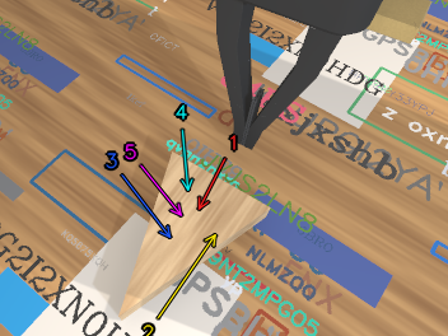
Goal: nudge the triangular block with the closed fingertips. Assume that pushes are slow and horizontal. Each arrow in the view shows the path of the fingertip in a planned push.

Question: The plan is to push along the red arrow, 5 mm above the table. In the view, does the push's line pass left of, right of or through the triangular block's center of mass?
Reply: Through it

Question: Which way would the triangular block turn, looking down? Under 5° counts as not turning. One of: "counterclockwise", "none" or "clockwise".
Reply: none
